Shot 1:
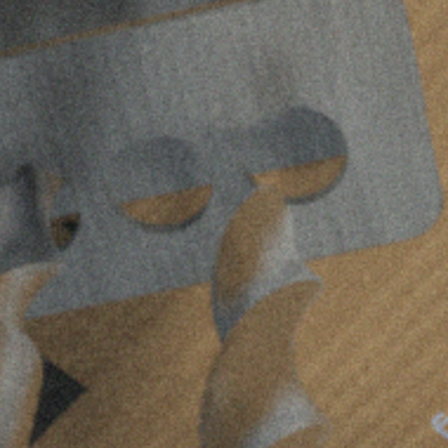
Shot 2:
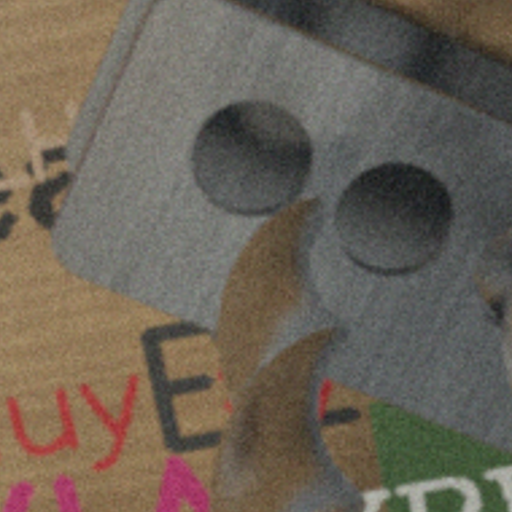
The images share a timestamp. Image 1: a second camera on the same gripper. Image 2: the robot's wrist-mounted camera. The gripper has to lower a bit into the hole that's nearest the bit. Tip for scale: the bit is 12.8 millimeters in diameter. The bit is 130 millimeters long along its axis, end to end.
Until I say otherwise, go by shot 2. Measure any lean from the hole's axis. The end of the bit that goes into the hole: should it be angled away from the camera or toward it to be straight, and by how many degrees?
Away from the camera, 3°
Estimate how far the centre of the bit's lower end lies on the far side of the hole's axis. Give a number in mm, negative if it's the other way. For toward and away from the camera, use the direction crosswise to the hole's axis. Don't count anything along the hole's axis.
2.1
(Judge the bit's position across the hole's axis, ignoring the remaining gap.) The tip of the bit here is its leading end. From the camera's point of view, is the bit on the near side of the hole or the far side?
The far side.
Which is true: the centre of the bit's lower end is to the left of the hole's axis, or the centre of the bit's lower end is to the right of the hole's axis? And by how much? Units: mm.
right, 2.4 mm
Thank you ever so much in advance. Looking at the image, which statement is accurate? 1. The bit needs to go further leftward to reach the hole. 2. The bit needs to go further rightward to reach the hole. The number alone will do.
1
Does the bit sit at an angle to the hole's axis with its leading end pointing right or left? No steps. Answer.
right
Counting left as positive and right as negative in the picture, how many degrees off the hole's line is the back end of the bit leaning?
2°
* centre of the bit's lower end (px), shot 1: (269, 234)
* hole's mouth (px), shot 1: (294, 156)
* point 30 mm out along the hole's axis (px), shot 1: (296, 261)
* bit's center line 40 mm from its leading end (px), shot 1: (266, 390)
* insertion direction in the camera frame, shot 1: [0.00, -0.51, 0.86]
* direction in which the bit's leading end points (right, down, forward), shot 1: [0.00, -0.45, 0.89]
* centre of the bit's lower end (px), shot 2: (283, 243)
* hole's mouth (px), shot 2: (252, 159)
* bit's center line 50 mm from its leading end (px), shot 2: (287, 478)
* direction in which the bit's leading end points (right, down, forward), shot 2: [0.00, -0.45, 0.89]
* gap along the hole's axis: 22.6 mm
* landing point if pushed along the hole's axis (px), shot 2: (275, 175)
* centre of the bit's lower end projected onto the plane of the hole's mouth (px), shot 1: (269, 157)
